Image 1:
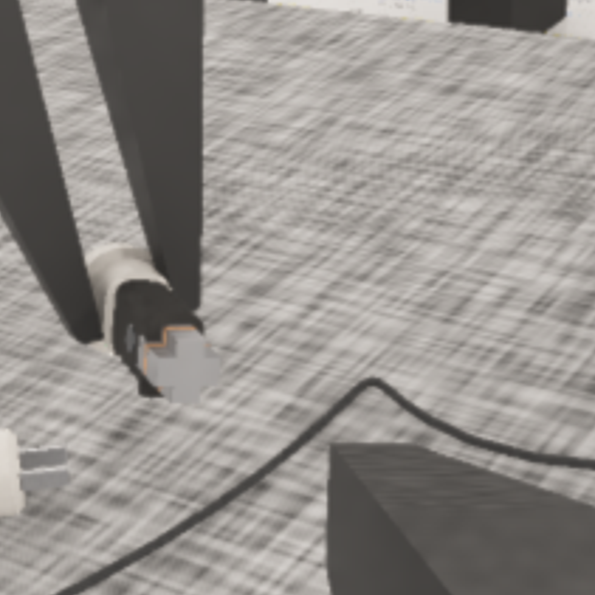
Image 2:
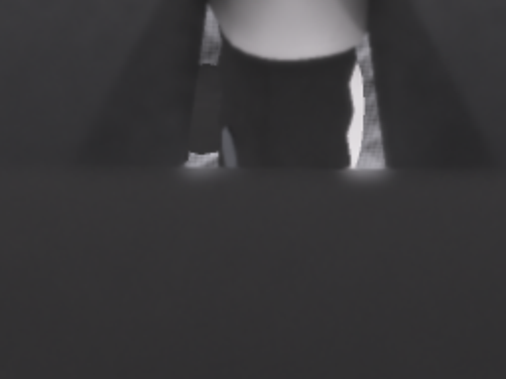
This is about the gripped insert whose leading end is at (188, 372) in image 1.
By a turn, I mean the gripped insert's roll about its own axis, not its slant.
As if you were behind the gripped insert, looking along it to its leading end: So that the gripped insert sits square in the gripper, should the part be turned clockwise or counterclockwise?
Clockwise
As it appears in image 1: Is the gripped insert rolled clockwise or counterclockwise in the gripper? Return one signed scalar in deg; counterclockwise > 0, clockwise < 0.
-18
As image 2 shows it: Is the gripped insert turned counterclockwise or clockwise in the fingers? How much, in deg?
18 deg counterclockwise
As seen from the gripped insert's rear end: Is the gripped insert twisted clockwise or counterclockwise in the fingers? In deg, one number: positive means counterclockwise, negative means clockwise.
18
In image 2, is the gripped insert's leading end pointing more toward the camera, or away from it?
Away
